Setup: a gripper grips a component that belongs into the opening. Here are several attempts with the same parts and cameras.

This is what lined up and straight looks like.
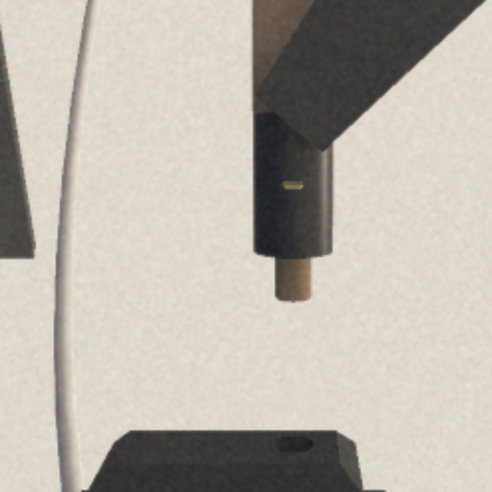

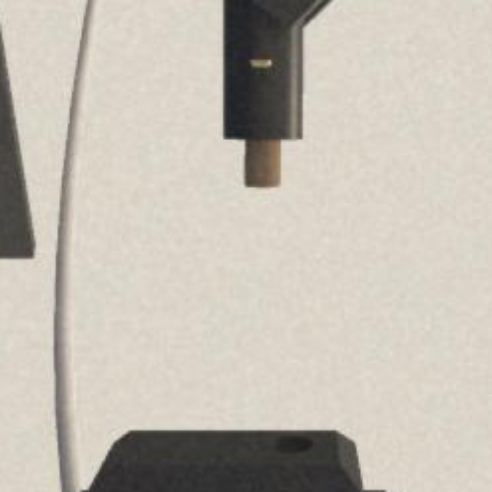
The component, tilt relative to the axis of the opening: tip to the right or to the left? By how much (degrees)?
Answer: 1 degree left

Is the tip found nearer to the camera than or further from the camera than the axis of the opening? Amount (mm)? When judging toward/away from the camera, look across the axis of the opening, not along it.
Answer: 0.1 mm further

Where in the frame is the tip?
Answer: (262, 186)

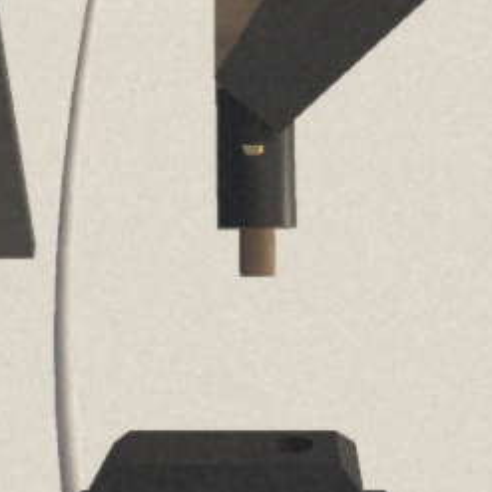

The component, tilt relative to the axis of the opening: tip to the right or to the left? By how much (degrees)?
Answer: 1 degree right

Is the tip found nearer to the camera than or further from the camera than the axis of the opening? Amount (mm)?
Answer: 1.1 mm nearer

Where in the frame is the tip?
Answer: (257, 276)

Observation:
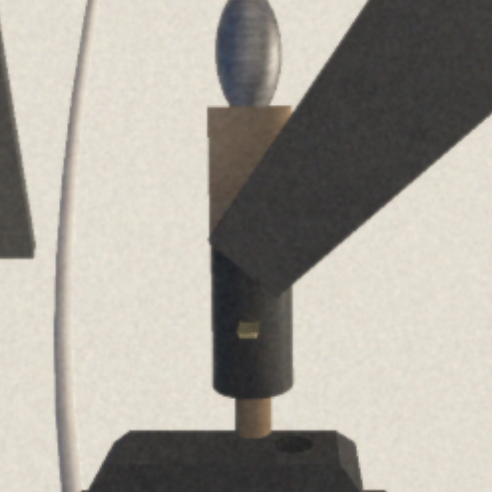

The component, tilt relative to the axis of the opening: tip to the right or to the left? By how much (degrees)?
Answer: 1 degree right

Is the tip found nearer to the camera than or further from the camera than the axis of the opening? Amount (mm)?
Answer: 1.5 mm nearer

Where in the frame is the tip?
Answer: (253, 431)

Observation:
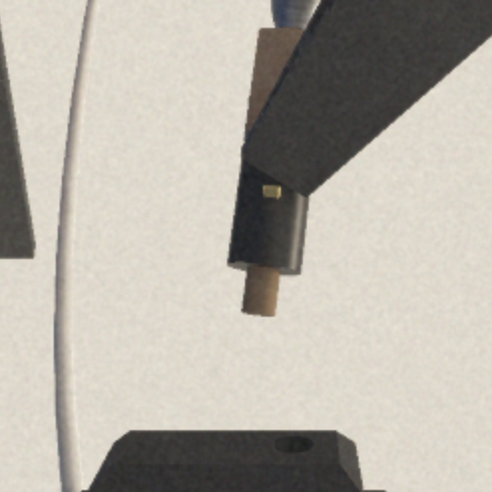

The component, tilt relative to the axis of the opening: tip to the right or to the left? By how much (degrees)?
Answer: 7 degrees left

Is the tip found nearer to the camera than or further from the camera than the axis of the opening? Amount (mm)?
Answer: 3.3 mm further

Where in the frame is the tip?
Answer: (258, 314)

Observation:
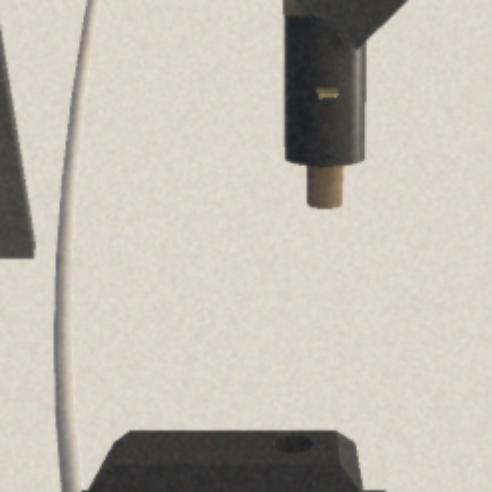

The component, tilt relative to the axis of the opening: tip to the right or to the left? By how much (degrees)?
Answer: 0 degrees

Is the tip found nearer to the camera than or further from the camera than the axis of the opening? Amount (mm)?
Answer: 0.1 mm nearer

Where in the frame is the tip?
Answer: (324, 204)

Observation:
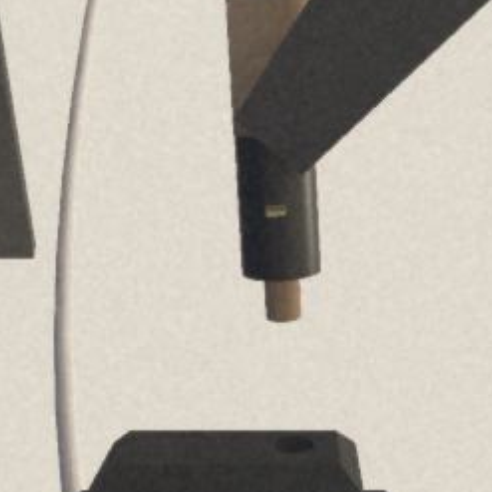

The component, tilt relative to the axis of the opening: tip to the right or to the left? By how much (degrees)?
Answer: 3 degrees right

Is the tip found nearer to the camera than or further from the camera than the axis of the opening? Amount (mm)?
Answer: 0.4 mm further

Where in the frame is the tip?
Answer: (283, 317)
